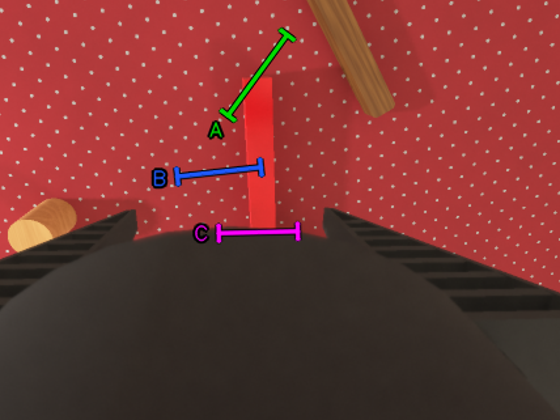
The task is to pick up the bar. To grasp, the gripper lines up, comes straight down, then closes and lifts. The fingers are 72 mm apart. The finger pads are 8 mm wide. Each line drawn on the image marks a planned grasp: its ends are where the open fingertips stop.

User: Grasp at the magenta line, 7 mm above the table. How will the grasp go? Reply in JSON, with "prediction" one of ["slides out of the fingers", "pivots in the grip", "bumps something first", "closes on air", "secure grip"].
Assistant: {"prediction": "secure grip"}
